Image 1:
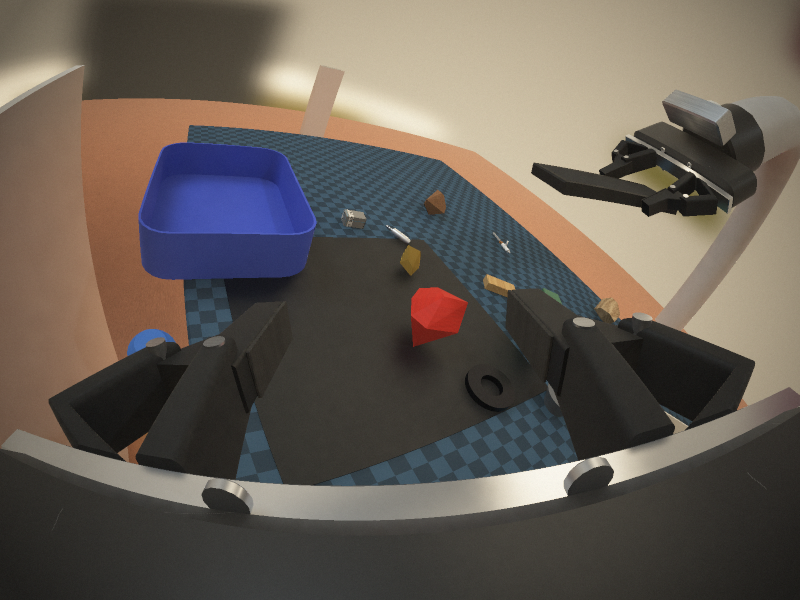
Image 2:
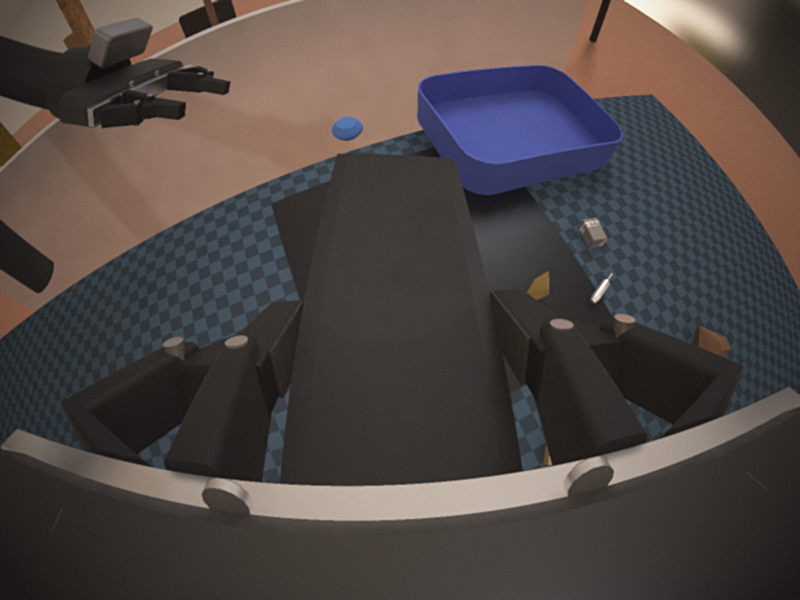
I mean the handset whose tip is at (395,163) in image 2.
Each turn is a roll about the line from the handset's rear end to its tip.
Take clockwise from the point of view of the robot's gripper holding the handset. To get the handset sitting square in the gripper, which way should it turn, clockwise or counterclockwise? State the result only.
Counterclockwise
